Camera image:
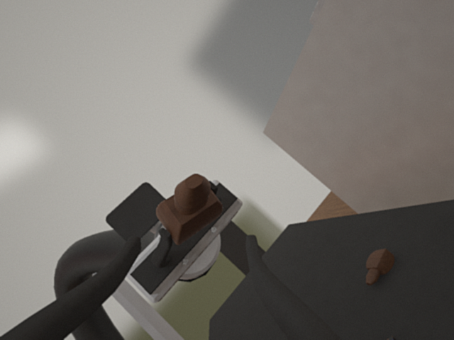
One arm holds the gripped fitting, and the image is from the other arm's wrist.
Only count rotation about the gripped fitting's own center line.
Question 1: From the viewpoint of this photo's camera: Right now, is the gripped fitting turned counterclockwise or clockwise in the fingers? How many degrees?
clockwise, 12 degrees

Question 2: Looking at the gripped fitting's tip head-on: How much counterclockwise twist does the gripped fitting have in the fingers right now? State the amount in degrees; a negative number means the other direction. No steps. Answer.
-12

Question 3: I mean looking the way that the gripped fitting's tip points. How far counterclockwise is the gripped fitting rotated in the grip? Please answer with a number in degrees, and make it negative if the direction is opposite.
12
